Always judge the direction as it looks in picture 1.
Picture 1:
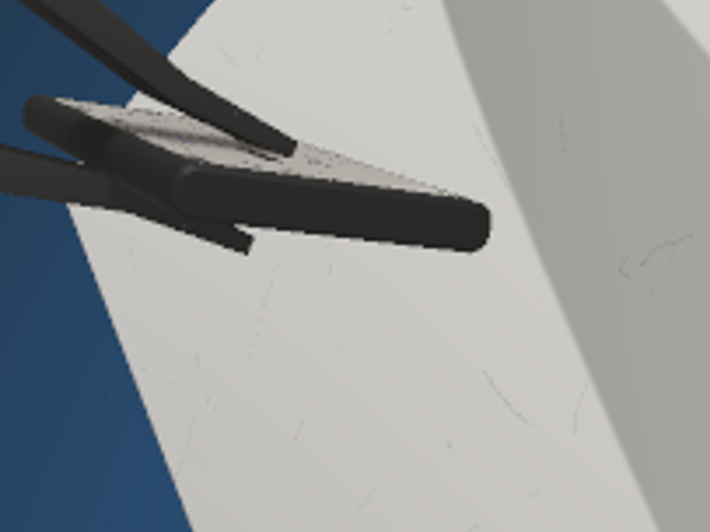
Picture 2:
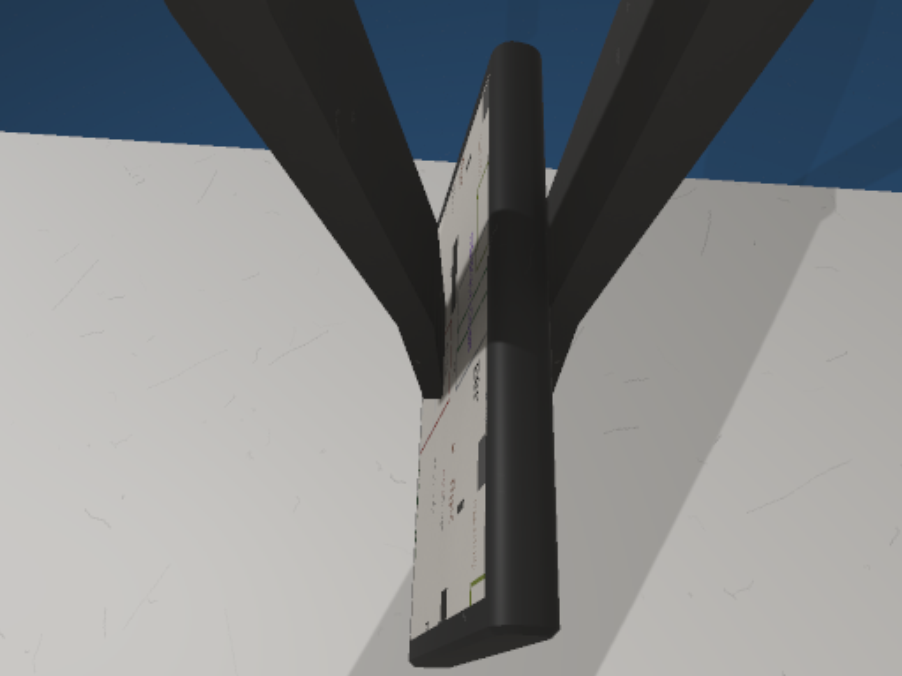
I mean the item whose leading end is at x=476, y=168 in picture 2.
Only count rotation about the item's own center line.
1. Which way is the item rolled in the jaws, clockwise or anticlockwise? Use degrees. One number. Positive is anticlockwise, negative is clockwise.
16
